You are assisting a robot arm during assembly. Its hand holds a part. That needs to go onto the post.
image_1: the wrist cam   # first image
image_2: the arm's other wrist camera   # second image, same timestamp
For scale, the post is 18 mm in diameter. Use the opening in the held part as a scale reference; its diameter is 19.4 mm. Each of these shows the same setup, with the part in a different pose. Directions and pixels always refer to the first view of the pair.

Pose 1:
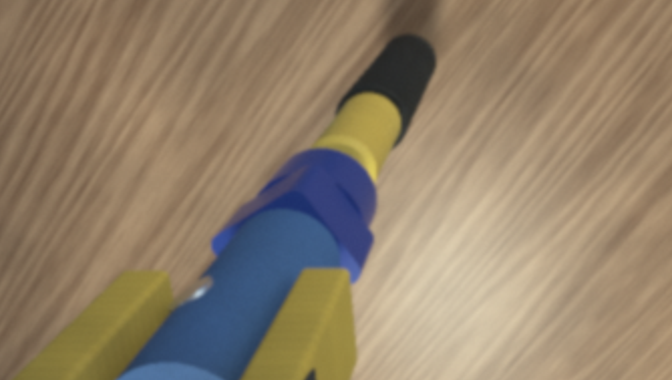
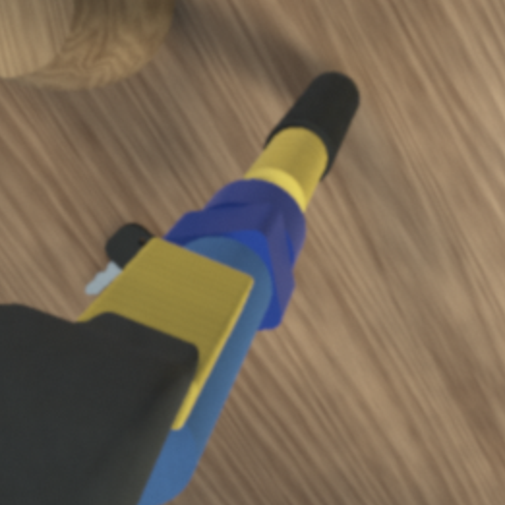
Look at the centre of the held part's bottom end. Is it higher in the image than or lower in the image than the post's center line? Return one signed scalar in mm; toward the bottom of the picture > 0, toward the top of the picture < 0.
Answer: +0.2
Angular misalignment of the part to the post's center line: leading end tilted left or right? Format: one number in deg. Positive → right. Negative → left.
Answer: 0.0
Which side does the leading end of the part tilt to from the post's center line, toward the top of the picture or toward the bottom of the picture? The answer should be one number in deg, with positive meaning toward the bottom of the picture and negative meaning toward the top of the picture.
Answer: 0.0
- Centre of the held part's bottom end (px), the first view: (325, 197)
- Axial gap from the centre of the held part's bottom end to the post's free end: 14.1 mm

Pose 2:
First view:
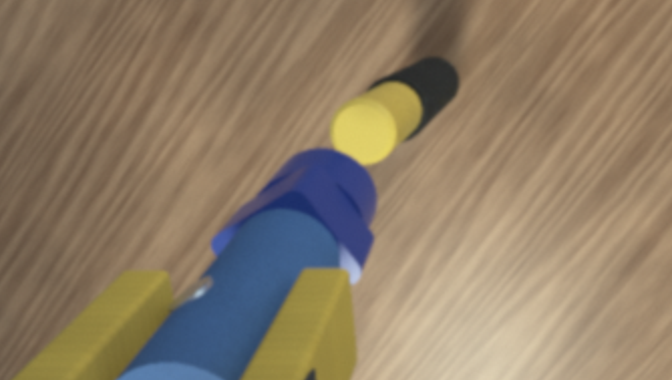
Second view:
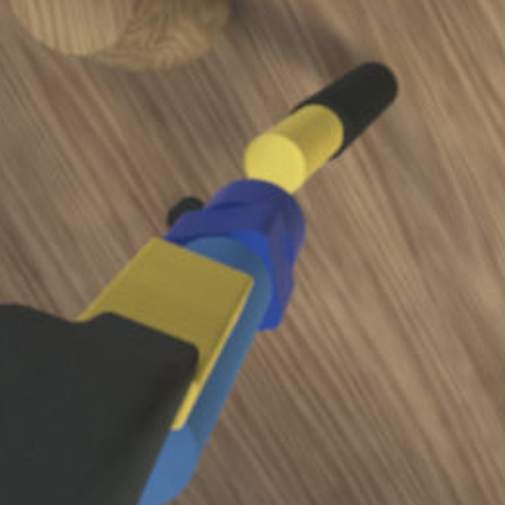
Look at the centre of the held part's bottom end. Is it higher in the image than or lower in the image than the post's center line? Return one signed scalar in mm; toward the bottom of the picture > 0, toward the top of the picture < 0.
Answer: +9.0
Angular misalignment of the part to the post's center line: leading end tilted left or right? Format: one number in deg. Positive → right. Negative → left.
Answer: -2.7
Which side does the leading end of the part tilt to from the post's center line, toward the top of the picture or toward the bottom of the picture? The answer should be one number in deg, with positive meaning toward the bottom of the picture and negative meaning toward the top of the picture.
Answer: -8.4
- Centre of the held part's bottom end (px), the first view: (325, 197)
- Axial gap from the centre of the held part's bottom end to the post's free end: 31.2 mm
